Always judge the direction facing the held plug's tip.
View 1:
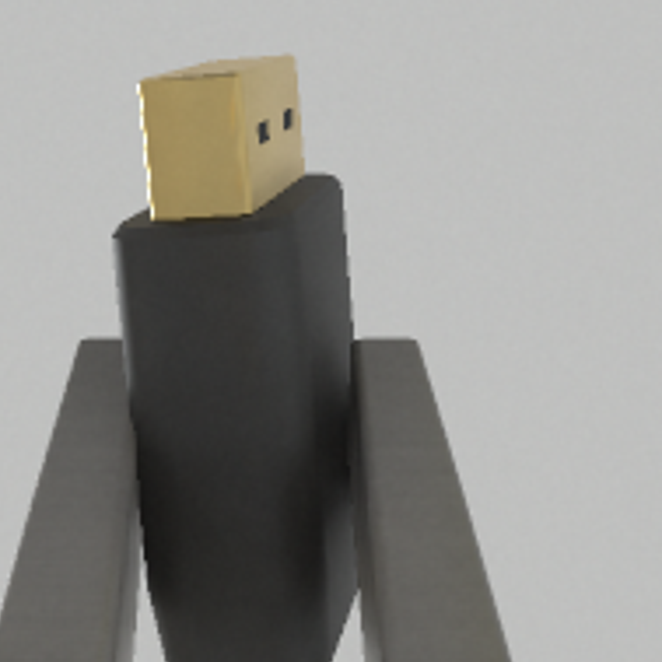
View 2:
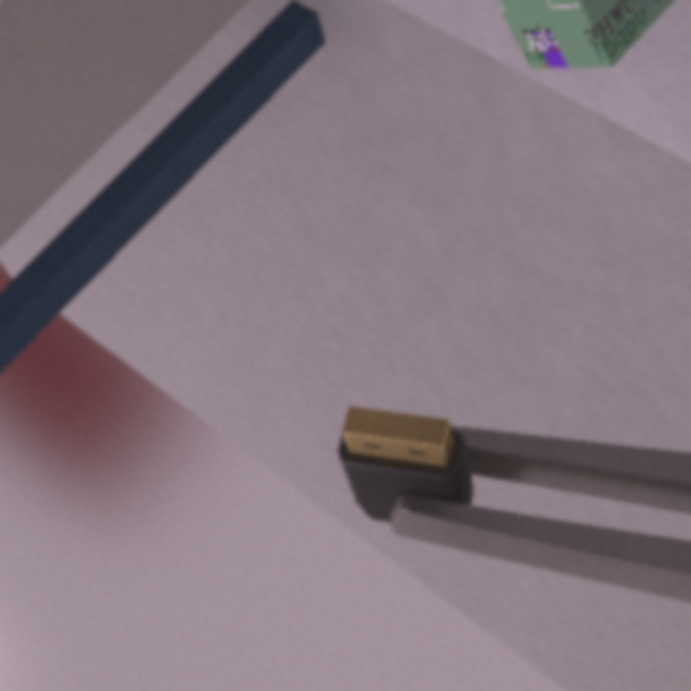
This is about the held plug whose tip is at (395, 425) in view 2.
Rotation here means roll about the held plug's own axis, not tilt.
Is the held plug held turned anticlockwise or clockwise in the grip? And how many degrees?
clockwise, 11°
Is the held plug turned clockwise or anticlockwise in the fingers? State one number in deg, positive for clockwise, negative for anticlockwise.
11
